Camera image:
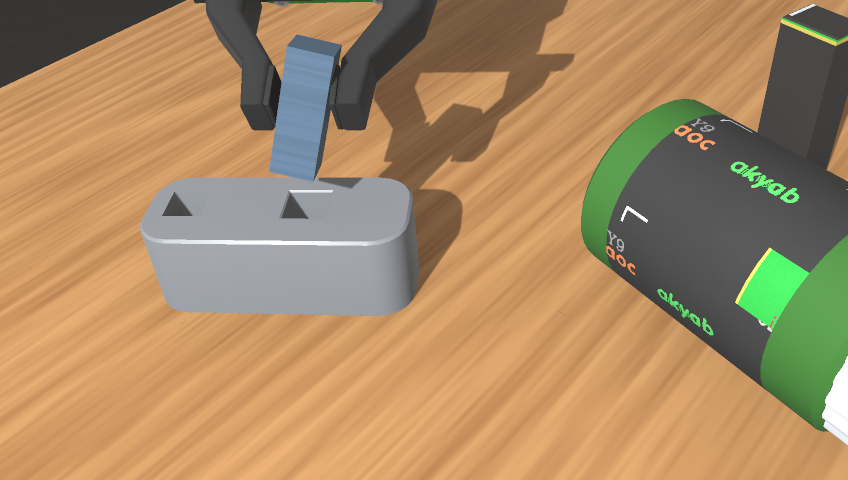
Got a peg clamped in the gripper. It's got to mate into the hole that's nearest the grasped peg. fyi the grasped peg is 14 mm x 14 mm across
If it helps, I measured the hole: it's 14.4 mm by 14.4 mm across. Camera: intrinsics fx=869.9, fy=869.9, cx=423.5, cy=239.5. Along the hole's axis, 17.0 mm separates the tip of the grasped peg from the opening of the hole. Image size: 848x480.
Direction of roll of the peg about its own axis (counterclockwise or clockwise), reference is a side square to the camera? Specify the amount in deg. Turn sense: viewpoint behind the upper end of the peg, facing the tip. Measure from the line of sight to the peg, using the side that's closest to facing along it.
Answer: Clockwise, 8 degrees

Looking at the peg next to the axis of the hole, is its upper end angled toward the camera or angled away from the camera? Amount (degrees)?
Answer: Away, 9 degrees

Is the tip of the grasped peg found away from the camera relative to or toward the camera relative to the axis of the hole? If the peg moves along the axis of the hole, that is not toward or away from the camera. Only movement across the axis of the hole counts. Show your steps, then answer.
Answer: Tip at [295, 168], hole at [306, 204]
Gap along the axis ≈ 17.0 mm
Pushed straight in, it lands at [304, 210]
Its miss has a component of 5.8 px toward the camera
Scale that way ≈ 1.81 px/mm
Offset = 5.8 / 1.81 = 3.2 mm
Final answer: Toward

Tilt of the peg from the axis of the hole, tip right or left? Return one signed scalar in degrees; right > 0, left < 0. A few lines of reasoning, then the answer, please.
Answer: Tip at [295, 168]
30 mm back along its center line: [309, 78]
If it were straight, that would be at [279, 85]
The difference has a component of 31.5 px right
At about 3.37 px/mm, that's 31.5 / 3.37 = 9.3 mm
Its upper end leans asin(9.3 / 30) = 18° that way, so its tip points left
Final answer: -18

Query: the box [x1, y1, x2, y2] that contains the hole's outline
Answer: [280, 191, 331, 217]

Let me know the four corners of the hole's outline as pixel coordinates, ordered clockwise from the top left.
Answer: [290, 191], [331, 191], [323, 217], [280, 217]

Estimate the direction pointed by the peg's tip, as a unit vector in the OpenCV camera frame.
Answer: [-0.21, 0.87, 0.46]

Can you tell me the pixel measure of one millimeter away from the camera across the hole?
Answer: 1.8
